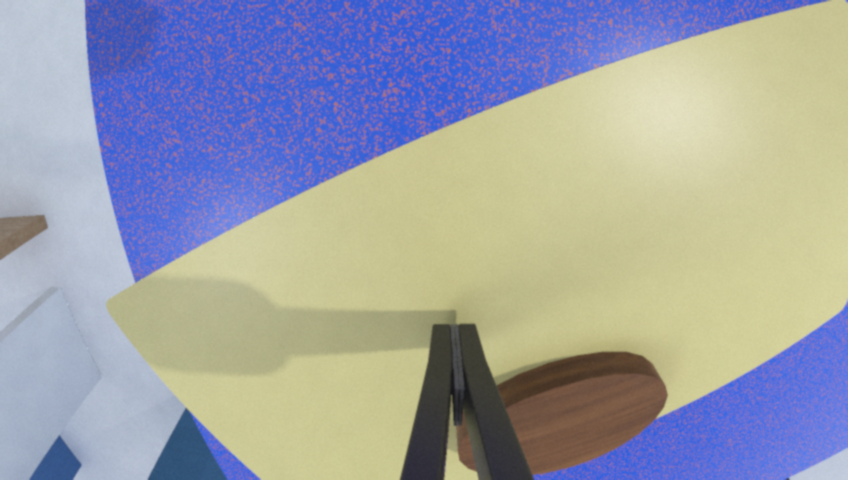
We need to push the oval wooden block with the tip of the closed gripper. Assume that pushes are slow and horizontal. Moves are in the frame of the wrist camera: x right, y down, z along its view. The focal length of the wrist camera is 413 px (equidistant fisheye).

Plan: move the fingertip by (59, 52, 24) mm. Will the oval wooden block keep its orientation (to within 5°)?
Yes.
